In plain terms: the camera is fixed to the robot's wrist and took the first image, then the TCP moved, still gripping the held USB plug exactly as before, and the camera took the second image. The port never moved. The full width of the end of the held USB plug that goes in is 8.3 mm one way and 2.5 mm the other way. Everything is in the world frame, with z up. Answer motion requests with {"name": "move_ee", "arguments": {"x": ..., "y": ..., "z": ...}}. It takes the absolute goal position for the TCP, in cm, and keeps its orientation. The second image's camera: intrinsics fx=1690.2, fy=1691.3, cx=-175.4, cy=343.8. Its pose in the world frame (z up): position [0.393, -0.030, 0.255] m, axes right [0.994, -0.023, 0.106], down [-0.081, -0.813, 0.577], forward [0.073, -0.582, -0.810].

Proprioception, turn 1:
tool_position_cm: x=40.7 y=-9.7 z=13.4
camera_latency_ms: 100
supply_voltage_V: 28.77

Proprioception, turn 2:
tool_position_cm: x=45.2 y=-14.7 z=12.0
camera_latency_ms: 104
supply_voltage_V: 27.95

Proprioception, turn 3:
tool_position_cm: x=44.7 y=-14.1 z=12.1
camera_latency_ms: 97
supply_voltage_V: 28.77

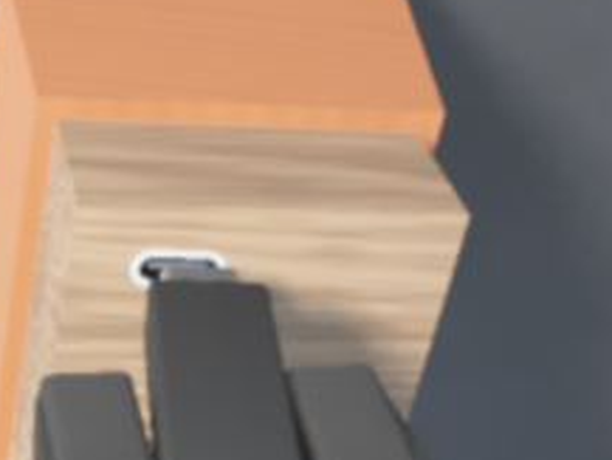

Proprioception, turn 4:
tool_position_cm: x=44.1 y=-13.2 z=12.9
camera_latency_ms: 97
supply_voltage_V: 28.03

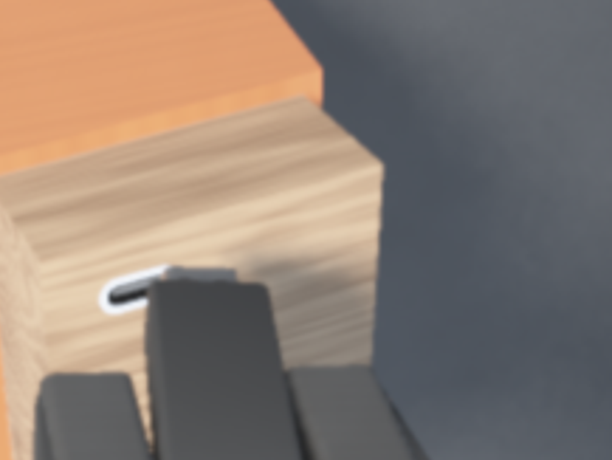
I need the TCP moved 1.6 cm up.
{"name": "move_ee", "arguments": {"x": 44.1, "y": -13.2, "z": 14.5}}
